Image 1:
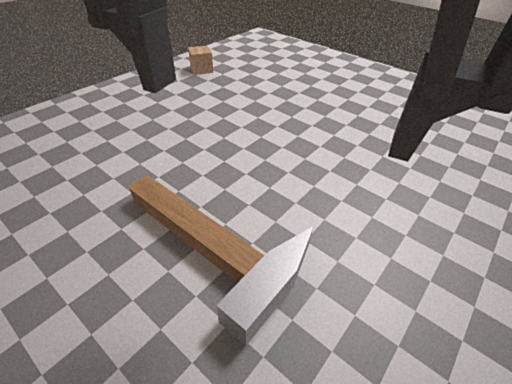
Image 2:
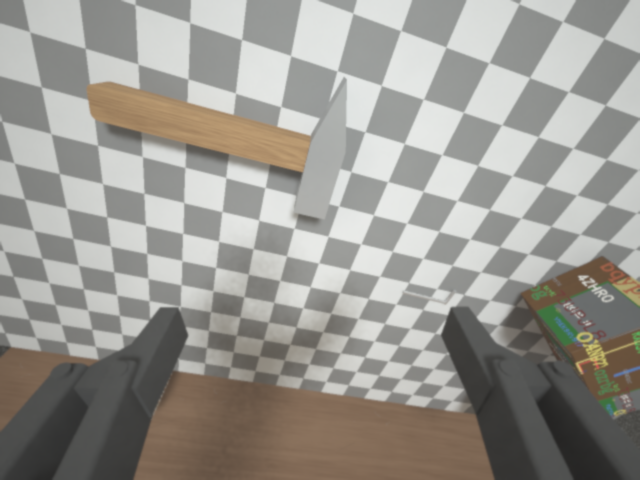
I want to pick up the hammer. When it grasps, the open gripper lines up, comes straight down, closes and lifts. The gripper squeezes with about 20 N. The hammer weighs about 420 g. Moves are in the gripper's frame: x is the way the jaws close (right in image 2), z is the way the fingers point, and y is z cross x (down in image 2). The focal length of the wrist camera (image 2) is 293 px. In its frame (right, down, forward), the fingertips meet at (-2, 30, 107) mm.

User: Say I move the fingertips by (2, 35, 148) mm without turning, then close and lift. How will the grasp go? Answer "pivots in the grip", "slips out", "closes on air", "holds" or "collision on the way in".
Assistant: slips out
